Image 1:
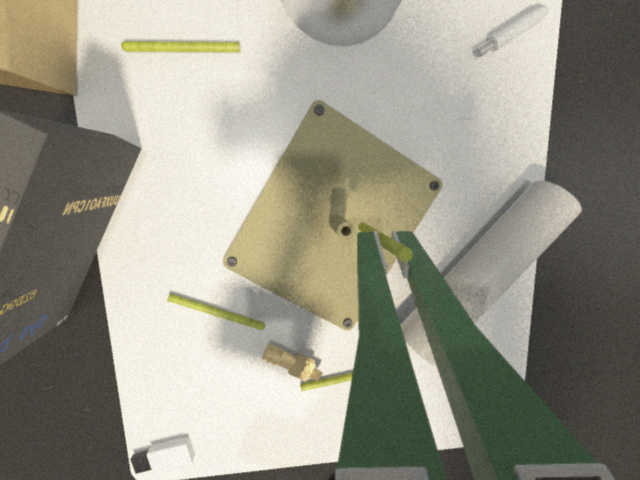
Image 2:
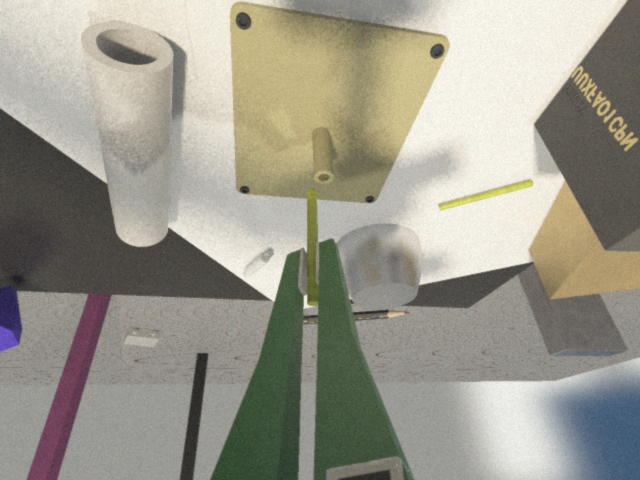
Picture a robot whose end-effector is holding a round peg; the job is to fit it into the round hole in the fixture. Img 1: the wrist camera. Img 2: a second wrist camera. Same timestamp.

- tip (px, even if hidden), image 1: (361, 226)
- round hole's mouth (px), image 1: (346, 231)
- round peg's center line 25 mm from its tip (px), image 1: (375, 235)
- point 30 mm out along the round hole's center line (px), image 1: (358, 242)
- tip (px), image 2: (311, 189)
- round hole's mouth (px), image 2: (323, 177)
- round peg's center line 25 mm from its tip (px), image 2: (312, 229)
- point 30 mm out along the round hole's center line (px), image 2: (327, 226)
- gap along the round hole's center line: 0.3 cm
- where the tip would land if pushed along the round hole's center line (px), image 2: (311, 185)
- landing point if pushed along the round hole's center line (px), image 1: (360, 225)

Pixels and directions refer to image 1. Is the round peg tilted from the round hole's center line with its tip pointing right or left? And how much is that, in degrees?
1° left

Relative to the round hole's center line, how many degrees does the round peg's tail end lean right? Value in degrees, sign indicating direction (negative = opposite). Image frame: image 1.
1

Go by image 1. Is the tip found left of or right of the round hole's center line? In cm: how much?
0.8 cm right

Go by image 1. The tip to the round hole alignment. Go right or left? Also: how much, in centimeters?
0.8 cm left

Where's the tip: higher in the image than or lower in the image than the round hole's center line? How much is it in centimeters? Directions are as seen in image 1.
0.3 cm higher

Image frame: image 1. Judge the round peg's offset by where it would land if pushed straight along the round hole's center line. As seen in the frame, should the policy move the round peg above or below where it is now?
Below

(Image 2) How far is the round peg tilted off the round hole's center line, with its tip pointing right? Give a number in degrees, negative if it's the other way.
1
